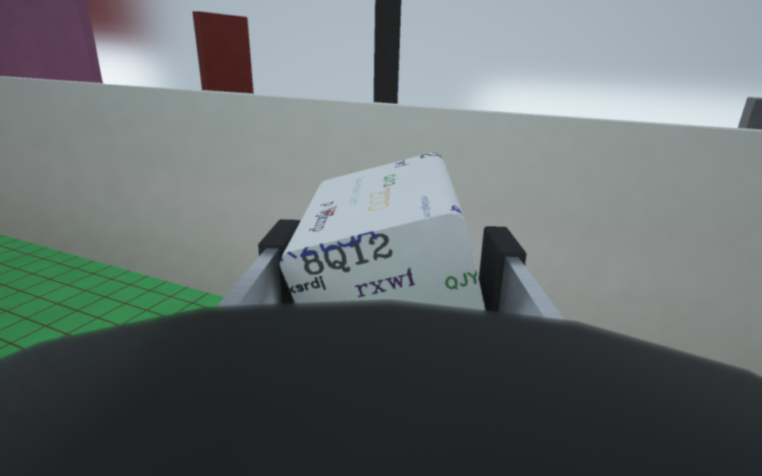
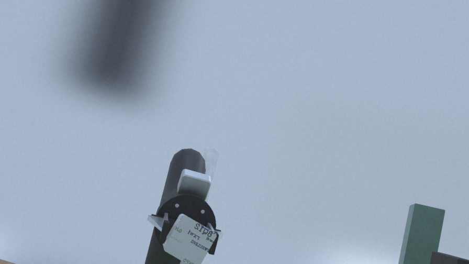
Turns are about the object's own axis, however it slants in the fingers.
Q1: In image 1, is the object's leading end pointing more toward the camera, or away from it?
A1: away
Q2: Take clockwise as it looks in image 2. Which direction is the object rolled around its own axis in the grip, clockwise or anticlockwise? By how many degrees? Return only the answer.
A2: clockwise, 17°
